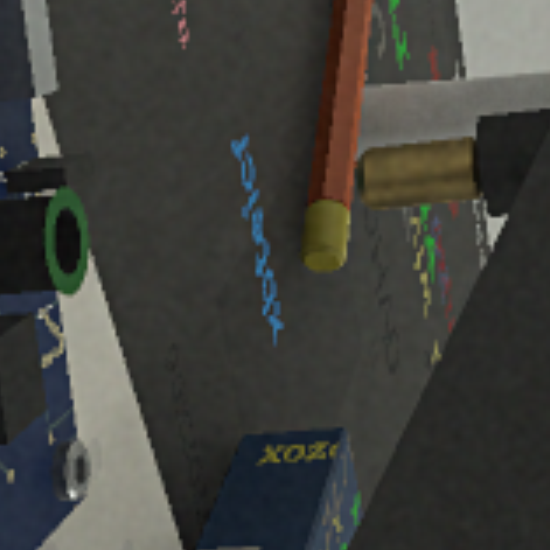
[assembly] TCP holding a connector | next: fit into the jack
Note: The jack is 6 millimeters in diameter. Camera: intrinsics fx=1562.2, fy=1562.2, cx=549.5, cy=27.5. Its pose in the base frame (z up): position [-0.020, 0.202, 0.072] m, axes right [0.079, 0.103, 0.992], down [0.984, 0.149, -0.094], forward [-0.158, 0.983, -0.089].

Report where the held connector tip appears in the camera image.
[360, 180]
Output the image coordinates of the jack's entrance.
[67, 241]
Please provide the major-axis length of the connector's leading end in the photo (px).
44
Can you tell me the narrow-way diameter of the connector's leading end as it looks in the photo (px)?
8
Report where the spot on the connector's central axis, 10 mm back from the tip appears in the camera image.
[473, 167]
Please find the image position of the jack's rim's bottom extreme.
[69, 275]
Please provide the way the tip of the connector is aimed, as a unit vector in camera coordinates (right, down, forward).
[-0.99, 0.12, 0.06]
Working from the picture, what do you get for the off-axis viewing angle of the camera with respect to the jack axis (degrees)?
67
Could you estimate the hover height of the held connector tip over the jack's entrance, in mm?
26.9
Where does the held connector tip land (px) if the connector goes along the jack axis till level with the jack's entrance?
[65, 206]
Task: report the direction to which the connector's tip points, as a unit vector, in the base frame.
[0.03, -0.03, -1.00]
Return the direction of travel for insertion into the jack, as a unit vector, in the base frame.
[0.00, 0.00, -1.00]
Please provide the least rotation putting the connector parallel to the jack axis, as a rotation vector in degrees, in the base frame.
[1, 1, 0]
